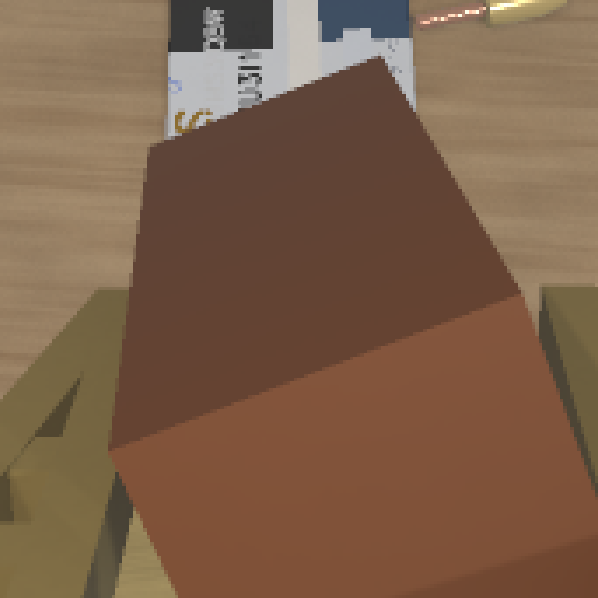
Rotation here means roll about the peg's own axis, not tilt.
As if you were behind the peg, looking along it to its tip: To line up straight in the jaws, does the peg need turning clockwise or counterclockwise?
clockwise
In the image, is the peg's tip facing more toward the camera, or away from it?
away
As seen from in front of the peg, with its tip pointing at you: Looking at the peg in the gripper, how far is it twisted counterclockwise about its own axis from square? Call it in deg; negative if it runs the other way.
-20.2
